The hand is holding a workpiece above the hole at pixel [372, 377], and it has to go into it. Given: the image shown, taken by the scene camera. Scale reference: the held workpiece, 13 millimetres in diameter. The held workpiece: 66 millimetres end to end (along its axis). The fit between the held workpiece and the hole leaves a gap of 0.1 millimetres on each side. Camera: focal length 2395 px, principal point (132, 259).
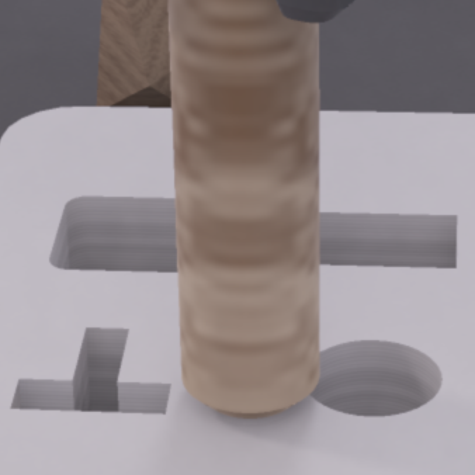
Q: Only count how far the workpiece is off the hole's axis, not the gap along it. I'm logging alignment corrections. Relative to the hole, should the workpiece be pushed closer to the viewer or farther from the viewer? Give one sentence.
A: It should be pushed farther from the viewer.
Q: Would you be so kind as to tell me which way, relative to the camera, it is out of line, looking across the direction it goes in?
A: Toward the camera
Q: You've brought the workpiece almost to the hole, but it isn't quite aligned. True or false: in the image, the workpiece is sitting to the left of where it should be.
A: True
